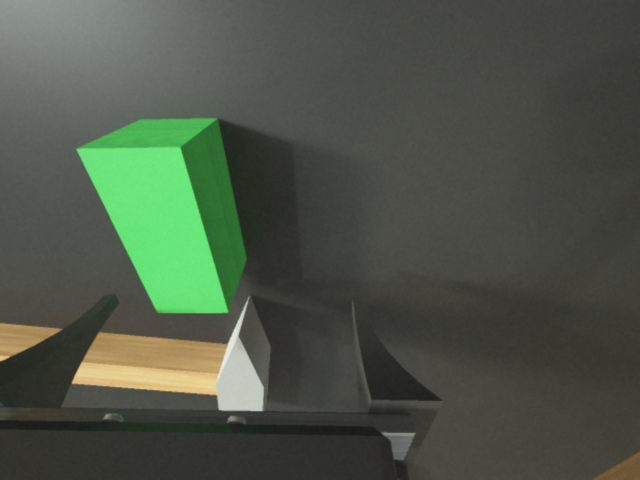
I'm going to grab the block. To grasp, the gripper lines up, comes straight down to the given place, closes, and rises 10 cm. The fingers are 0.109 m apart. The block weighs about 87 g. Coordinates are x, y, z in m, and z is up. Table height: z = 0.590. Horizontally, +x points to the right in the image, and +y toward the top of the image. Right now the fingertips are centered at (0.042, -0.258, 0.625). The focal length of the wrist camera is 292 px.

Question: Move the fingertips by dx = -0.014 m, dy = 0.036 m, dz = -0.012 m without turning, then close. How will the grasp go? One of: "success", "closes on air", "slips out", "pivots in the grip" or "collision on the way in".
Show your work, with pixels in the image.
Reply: Open fingertips: (67, 218) and (322, 223)
Their height above the table: 0.023 m
Way in: clear.
The fingers overlap it by 0.016 m from their tips.
Width at the pads: 0.032 m
Once gripped, the pads press on it head-on.
Weight: about 87 g
Center of mass: (186, 220), 0.002 m horizontally from the middle of where it's gripped
The pads can hold that.
Answer: success

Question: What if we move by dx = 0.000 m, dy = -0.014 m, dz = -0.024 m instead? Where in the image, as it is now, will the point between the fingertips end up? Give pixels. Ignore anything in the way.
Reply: (249, 285)

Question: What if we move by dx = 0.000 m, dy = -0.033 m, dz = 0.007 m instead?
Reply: (241, 356)
